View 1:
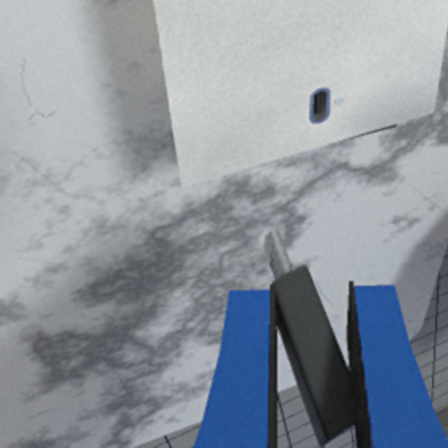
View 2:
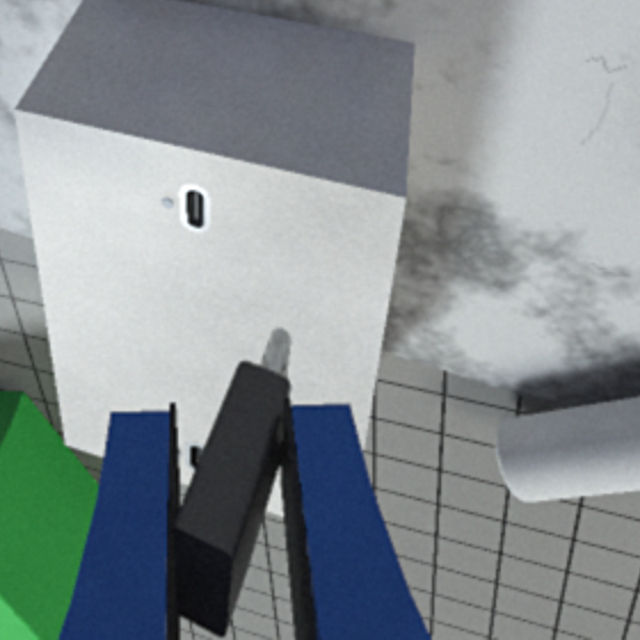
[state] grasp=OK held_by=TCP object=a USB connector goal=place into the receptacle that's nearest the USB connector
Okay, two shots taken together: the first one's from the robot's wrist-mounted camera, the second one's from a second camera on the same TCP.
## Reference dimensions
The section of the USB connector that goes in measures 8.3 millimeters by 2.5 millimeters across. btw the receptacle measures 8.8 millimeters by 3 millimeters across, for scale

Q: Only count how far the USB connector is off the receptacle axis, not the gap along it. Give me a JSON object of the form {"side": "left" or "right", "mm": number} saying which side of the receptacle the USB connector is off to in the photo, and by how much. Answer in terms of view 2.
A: {"side": "right", "mm": 15.8}
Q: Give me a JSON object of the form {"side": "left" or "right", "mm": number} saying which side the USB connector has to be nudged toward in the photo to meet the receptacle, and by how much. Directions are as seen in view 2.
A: {"side": "left", "mm": 15.8}
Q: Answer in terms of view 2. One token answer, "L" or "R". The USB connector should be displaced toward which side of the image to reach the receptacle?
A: L
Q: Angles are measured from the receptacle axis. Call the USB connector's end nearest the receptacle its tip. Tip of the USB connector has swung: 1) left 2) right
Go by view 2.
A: 2
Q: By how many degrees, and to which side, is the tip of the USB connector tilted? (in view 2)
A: 9° to the right
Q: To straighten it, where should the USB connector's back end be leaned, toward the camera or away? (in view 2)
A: It should be leaned away from the camera.
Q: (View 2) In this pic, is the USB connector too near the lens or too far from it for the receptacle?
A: Too near
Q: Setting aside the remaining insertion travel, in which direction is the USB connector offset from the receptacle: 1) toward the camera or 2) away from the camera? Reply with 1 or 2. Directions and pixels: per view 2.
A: 1
